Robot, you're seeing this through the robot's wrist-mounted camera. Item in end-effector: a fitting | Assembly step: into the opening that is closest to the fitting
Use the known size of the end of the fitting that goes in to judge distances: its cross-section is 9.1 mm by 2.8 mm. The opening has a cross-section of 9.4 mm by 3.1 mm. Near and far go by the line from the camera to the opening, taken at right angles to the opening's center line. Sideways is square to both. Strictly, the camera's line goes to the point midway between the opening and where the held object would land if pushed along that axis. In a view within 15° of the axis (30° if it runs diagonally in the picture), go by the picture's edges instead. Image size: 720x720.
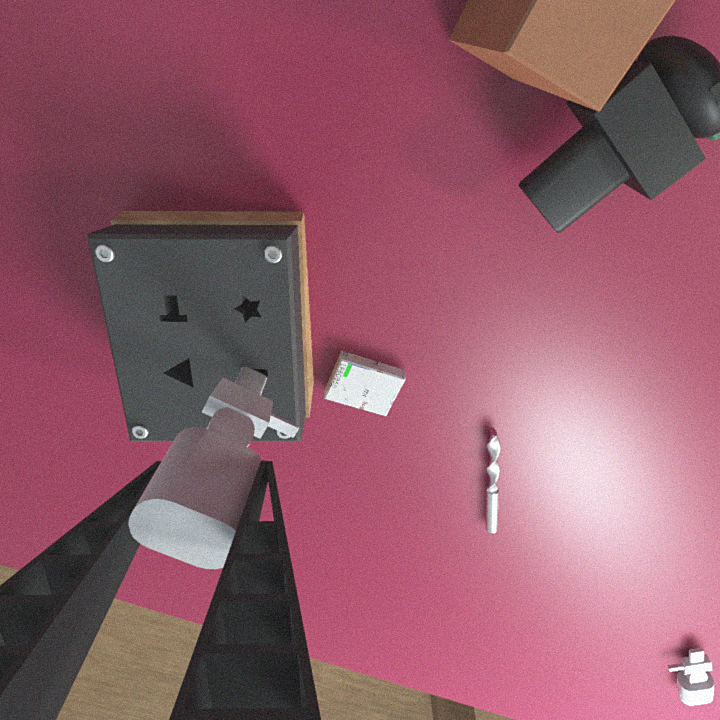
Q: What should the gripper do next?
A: Swing the fitting's rear end 3° to the near side, pivoting on its tip. Roll it 29° counterclockwise, as seen from its rear end. Then push it straight in.
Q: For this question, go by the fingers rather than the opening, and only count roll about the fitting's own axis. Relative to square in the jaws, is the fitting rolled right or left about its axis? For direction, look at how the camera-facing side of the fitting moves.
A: Right
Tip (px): (254, 373)
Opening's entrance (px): (254, 373)
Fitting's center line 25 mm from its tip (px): (237, 413)
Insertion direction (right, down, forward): [-0.01, -0.40, 0.92]
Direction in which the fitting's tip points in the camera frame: [0.01, -0.44, 0.90]
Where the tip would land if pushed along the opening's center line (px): (254, 373)
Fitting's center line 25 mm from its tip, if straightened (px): (238, 409)
